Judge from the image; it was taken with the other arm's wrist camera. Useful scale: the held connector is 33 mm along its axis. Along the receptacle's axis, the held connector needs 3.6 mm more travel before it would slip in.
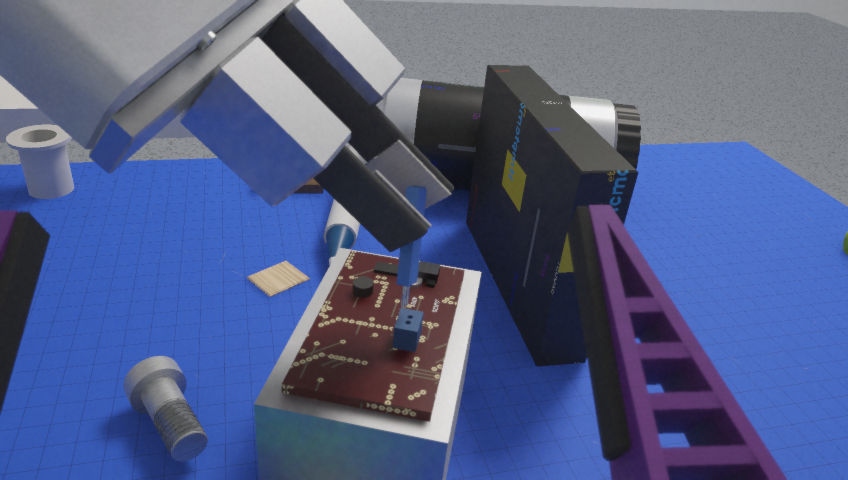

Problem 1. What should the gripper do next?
Tilt the held connector's rear end 22 degrees toward the camera, pivoting on its tip. Turn it 13 degrees counterclockwise, as seen from its rear end. Move the held connector 1.6 mm right and 1.3 mm toward the camera. Then push it straight in.
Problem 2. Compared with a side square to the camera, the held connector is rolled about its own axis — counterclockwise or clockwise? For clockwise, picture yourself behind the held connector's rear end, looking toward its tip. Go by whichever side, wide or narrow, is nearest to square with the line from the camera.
Clockwise
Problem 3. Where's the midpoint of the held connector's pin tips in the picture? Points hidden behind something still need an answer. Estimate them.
(404, 306)
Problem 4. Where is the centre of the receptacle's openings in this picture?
(409, 319)
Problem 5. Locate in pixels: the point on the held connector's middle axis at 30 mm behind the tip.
(415, 198)
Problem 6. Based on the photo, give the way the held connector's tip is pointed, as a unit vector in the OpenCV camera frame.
[-0.11, 0.98, 0.18]
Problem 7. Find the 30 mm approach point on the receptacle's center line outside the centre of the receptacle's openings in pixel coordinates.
(417, 227)
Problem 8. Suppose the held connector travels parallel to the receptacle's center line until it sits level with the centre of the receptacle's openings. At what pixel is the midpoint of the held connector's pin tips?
(403, 316)
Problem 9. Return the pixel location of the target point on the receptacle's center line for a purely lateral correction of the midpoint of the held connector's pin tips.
(410, 309)
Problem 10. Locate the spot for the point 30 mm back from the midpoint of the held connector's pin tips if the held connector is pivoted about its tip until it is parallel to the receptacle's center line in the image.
(412, 211)
